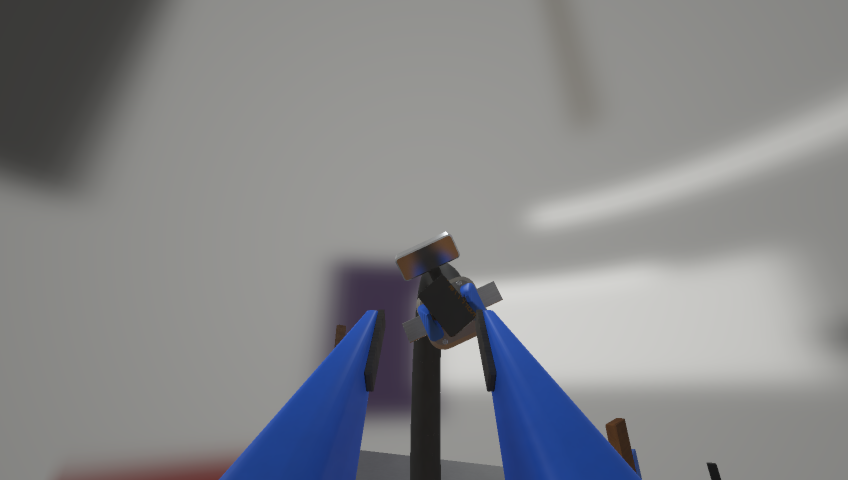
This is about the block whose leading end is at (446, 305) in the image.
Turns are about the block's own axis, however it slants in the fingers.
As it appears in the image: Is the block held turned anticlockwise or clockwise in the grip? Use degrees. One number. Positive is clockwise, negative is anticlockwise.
-15

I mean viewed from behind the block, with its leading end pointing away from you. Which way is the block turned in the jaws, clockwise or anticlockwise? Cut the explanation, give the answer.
clockwise
